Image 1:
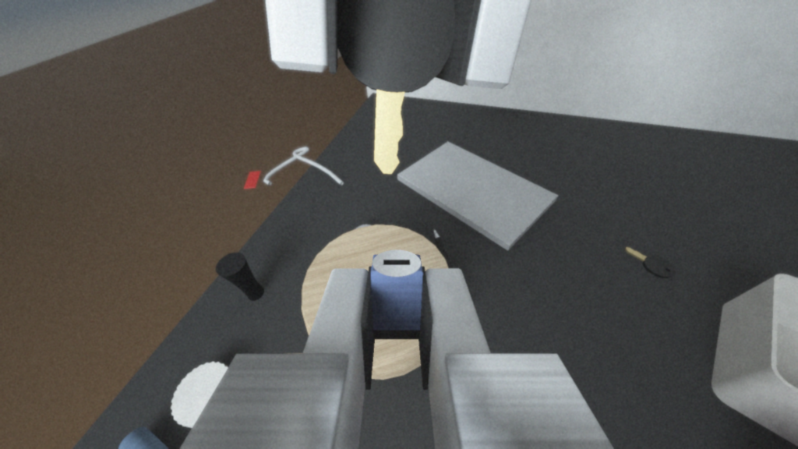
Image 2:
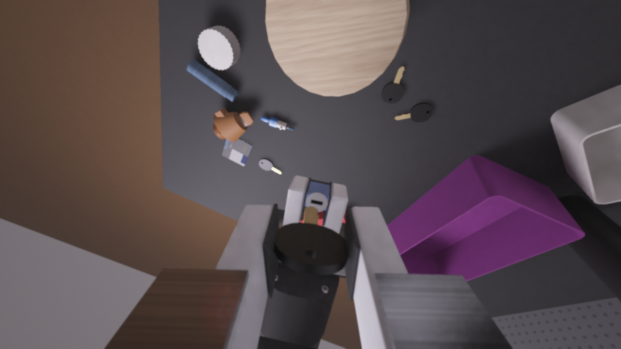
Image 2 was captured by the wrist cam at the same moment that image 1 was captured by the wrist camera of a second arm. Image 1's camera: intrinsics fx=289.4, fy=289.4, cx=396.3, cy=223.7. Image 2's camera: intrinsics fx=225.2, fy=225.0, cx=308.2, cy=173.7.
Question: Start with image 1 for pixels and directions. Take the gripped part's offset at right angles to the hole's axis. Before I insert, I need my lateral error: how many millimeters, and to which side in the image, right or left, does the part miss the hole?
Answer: 2.2 mm, left
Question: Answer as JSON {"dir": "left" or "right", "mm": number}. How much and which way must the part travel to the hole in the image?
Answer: {"dir": "right", "mm": 2.2}
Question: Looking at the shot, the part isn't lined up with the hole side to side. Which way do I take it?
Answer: Right
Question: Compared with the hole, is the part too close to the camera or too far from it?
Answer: Too far
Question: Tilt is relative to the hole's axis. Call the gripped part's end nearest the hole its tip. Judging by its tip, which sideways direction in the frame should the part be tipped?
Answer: Right
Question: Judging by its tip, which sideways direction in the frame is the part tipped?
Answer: Left
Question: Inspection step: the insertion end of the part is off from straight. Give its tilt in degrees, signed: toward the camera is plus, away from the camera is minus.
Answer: 6°
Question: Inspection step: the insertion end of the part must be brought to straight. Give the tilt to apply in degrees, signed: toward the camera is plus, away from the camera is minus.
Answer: -6°
